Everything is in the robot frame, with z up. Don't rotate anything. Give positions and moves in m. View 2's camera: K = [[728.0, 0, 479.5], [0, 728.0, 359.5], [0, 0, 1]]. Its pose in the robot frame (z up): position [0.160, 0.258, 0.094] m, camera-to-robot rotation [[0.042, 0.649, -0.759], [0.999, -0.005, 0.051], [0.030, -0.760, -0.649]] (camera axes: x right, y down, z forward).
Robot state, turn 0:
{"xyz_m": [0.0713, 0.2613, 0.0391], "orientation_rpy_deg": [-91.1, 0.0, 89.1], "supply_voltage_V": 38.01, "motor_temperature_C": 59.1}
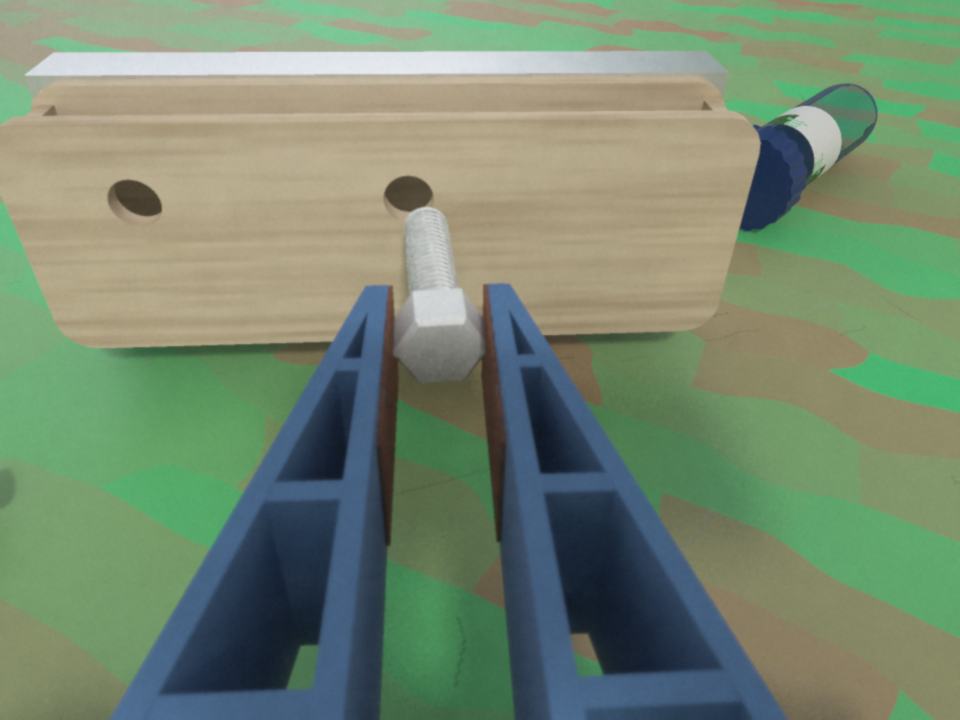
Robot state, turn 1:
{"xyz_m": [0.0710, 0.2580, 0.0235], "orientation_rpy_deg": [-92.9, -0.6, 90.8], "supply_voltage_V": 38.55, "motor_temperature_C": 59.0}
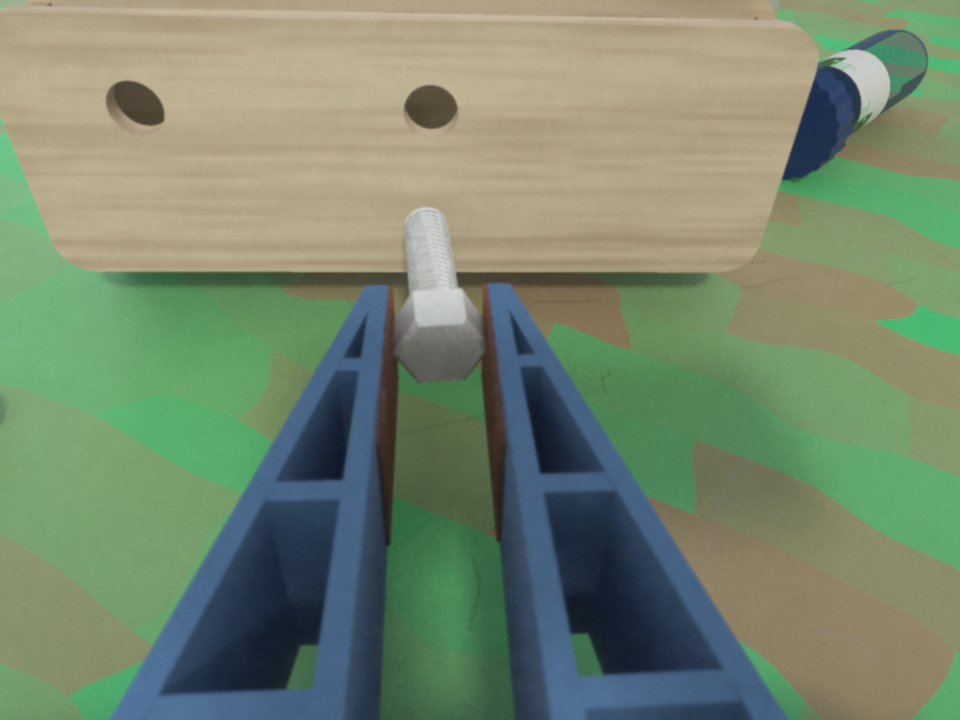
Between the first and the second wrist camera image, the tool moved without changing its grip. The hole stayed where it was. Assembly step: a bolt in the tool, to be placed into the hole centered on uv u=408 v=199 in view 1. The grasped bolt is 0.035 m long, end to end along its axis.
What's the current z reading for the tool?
0.0235 m
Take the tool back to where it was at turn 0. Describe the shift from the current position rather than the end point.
[0.0003, 0.0033, 0.0156]
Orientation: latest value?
[-92.9, -0.6, 90.8]
